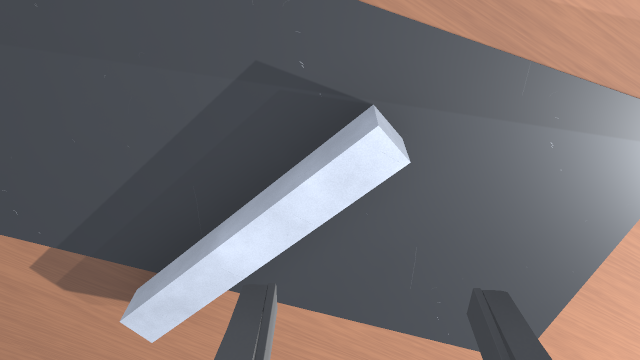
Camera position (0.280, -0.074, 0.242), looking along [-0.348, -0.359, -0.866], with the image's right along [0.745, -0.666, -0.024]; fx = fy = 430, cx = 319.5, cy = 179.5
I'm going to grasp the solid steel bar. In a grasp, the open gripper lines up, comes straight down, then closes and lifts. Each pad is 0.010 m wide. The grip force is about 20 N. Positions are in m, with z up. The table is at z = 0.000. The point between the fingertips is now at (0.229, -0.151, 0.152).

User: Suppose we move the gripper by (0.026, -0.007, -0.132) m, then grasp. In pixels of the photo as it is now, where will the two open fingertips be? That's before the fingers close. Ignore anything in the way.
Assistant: (346, 99) and (449, 101)

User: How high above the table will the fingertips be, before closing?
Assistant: 0.020 m

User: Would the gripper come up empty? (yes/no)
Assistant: yes

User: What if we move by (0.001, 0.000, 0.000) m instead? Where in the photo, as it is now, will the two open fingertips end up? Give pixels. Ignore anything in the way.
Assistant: (280, 293) and (473, 298)

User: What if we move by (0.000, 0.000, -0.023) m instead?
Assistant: (284, 245) and (450, 249)
